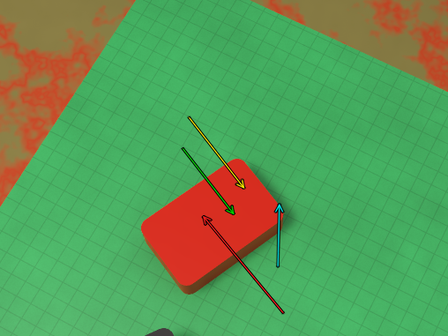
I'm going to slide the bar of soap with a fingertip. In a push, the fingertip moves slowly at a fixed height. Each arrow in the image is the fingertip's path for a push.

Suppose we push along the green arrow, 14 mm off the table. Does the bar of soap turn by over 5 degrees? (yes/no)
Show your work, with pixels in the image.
The push goes from (182, 148) to (233, 213).
In the image, it goes mostly down.
The center of mass is at (213, 226).
The push's line passes right of the center of mass.
Pushing down, right of the center of mass, turns it clockwise.
Answer: yes
